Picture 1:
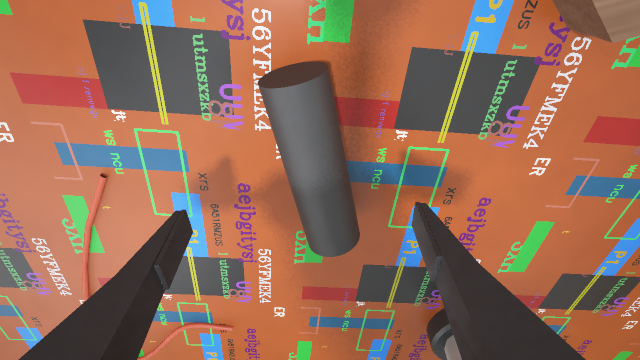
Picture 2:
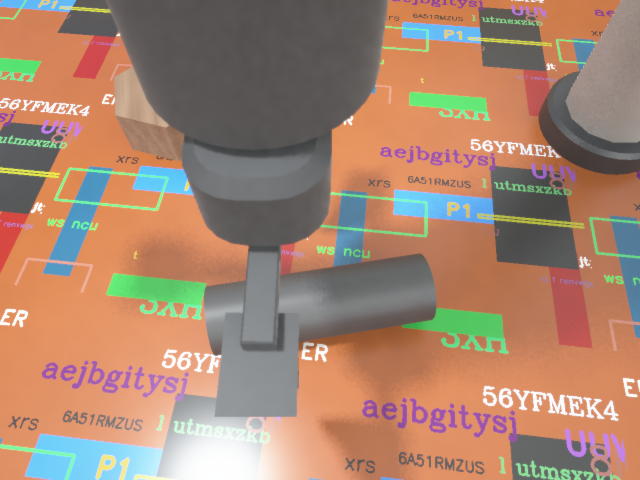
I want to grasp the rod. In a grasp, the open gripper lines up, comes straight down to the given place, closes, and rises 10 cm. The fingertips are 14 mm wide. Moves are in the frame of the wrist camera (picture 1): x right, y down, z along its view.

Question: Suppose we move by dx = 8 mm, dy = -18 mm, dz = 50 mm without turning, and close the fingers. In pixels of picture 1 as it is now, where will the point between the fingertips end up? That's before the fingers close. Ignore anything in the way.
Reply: [318, 179]

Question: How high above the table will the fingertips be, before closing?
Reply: 35 mm

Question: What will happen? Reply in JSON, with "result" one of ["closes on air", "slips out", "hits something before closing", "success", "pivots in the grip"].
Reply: {"result": "slips out"}
